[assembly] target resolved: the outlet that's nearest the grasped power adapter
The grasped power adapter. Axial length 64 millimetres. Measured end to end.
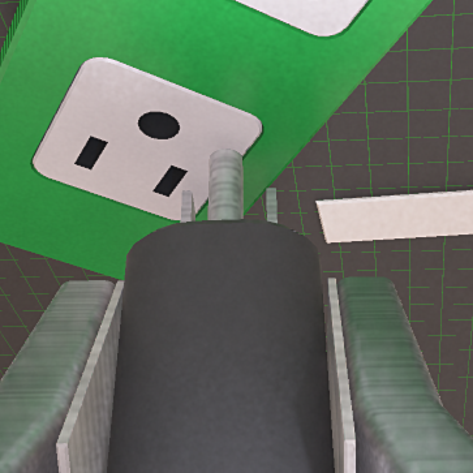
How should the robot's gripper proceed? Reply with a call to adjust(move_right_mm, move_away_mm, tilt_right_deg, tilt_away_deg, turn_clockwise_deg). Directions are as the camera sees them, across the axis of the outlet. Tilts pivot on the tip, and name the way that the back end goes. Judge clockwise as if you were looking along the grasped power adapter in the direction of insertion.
adjust(-13.0, -3.0, -5, -2, 29)
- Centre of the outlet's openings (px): [143, 148]
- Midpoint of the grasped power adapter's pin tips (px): [228, 180]
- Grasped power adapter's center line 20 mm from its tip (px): [227, 299]
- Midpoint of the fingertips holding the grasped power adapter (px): [229, 354]
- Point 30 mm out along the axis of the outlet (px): [106, 332]
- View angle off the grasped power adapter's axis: 54 degrees
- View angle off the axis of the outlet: 51 degrees
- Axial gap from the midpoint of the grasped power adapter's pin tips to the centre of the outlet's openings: 1 mm
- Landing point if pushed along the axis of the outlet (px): [229, 174]
